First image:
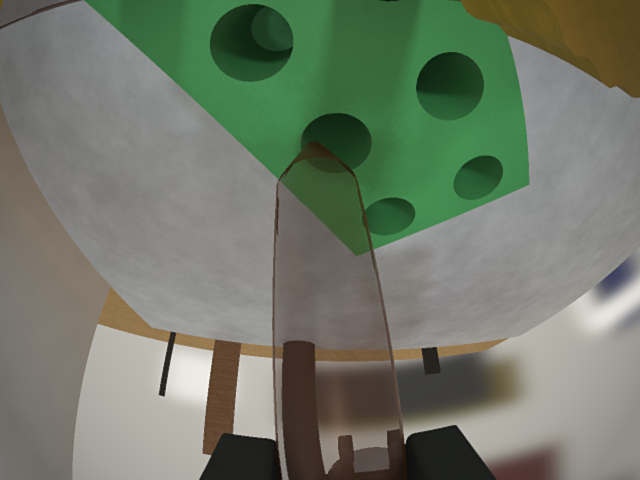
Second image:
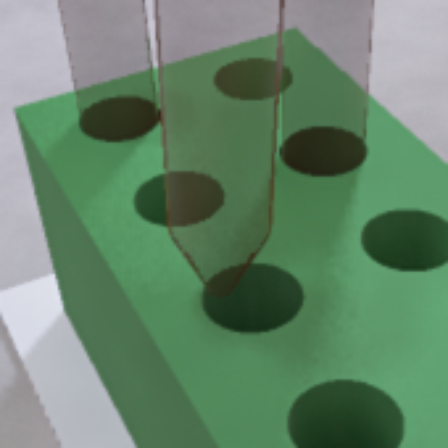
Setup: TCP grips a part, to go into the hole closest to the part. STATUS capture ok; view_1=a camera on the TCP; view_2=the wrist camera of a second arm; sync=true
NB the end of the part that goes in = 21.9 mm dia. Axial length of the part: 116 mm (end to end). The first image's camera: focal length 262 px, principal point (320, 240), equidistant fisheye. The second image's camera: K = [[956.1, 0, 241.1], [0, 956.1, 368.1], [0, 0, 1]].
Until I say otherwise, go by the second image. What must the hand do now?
Tilt the part's back end 3° left and 5° away from the camera, pivoting on its tip. Shift the part 7.2 mm right and 1.5 mm towards the camera. Then slide it straight in.
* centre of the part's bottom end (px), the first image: (313, 147)
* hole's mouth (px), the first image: (336, 145)
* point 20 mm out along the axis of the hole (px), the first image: (339, 182)
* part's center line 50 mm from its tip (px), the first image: (327, 297)
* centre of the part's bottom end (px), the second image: (220, 288)
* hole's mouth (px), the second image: (252, 296)
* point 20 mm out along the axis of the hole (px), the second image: (249, 227)
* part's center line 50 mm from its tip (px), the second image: (219, 103)
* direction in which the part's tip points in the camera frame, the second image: [-0.02, 0.62, 0.78]
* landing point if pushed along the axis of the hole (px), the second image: (220, 294)
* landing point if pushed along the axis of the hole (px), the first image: (313, 144)

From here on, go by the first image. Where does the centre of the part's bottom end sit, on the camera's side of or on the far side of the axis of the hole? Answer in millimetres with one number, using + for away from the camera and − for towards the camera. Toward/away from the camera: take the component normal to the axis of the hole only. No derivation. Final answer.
-0.3
